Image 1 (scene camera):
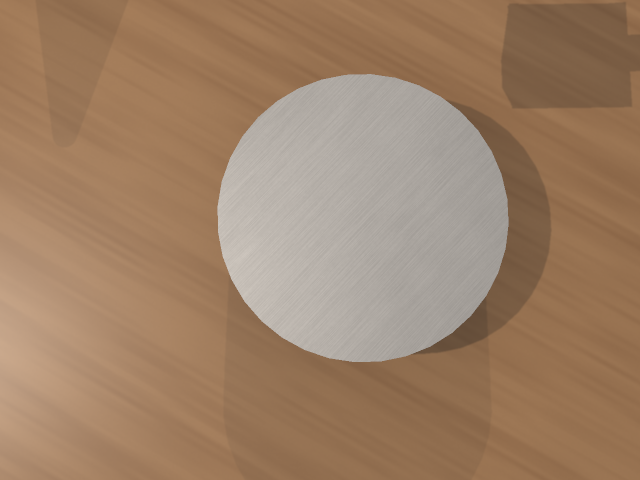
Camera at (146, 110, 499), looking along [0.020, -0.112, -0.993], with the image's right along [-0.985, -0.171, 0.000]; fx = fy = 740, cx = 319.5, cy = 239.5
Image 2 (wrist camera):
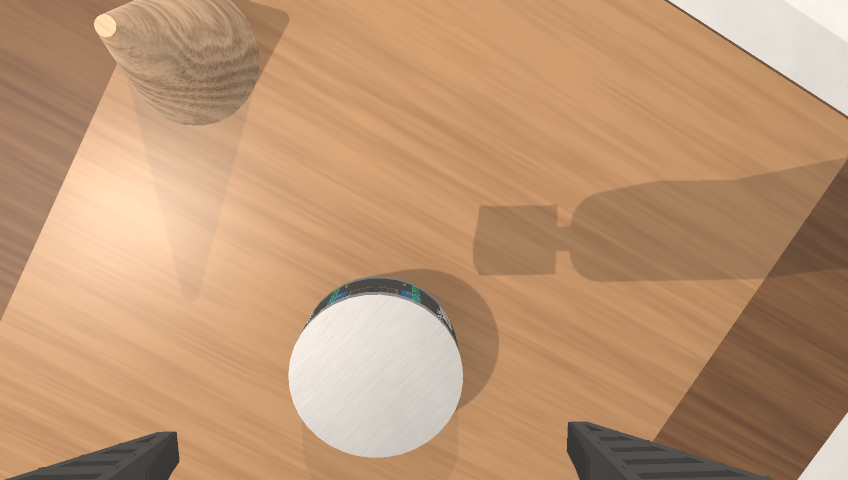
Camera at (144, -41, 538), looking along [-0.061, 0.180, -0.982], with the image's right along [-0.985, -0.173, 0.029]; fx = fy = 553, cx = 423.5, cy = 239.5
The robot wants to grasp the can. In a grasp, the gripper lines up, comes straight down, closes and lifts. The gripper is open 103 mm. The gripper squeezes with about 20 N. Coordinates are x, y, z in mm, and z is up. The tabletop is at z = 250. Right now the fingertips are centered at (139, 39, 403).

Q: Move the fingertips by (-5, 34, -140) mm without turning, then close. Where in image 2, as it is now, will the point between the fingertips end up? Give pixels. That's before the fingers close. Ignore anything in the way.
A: (389, 355)

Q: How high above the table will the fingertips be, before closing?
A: 13 mm

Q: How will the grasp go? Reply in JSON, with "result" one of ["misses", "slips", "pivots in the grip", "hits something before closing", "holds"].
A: {"result": "holds"}

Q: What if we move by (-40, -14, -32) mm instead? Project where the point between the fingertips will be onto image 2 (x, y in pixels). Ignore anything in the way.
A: (510, 364)

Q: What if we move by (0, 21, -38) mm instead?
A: (371, 436)
